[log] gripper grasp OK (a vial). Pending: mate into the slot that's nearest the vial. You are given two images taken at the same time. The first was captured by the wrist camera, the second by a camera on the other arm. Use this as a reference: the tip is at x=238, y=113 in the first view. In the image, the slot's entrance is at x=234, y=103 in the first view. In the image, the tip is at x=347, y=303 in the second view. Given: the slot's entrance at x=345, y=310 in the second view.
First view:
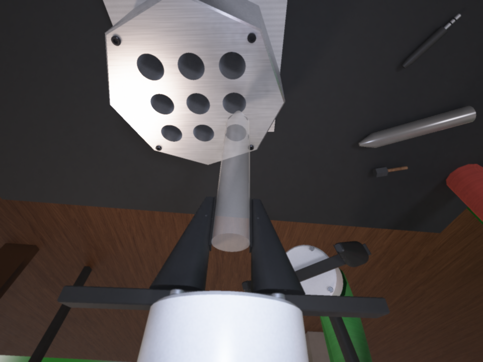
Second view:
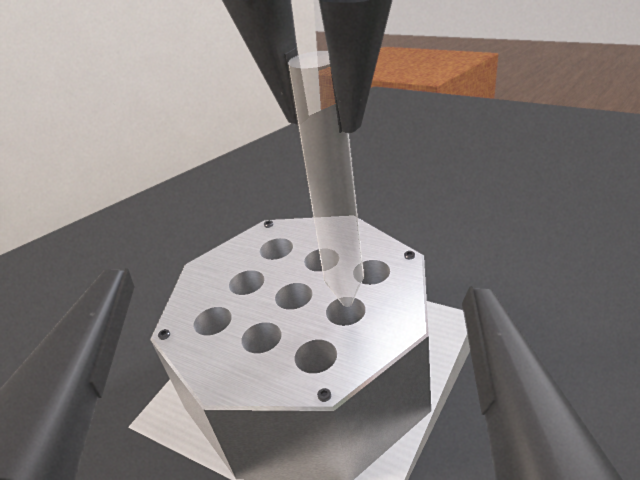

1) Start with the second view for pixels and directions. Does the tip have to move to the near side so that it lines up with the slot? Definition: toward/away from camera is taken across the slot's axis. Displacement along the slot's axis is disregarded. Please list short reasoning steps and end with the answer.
The second view: tip at x=347, y=303, slot at x=345, y=310
The first view: tip at x=238, y=113, slot at x=234, y=103
Let g be the gap along the axis, d the offset away from the second view's camera, and s the offset to the right in the second view
s ≈ 1.4 mm
In the second view it looks 3.4 mm out along the axis: 0.71 g + 0.71 d = 3.4
In the first view it looks 7.1 mm out along the axis: 0.52 g - 0.66 d - 0.55 s = 7.1
Solving: g = 9.3 mm, d = -4.6 mm
Answer: No

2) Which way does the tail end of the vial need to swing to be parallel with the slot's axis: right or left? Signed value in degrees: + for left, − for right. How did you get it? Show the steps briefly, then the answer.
Tip at x=347, y=303
50 mm back along its center line: x=335, y=217
If it were straight, that would be at x=333, y=220
The difference has a component of 2.3 px right
At about 2.33 px/mm, that's 2.3 / 2.33 = 1.0 mm
Its tail end leans asin(1.0 / 50) = 1° that way, so its tip points left
Answer: 1

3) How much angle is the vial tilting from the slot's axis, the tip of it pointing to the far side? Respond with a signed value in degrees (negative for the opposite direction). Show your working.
If it were straight, the vial would be seen about 46° from end-on
It's seen about 48° from end-on
Its tail end leans 48 - 46 = 2° to the far side, so its tip points to the near side
Answer: -2
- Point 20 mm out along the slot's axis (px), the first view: x=233, y=117
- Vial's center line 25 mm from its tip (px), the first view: x=237, y=130
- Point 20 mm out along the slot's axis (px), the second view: x=340, y=281
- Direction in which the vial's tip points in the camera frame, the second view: [0.13, 0.81, 0.58]
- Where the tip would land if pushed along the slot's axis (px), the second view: x=349, y=317
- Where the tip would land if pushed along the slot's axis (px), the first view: x=238, y=106
